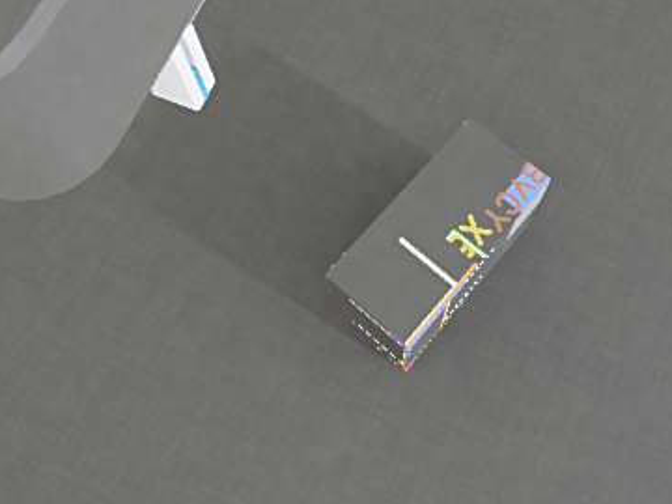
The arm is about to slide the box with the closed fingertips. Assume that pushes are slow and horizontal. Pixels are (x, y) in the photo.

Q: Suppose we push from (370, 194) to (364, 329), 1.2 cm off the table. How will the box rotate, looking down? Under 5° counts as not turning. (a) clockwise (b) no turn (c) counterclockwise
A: c
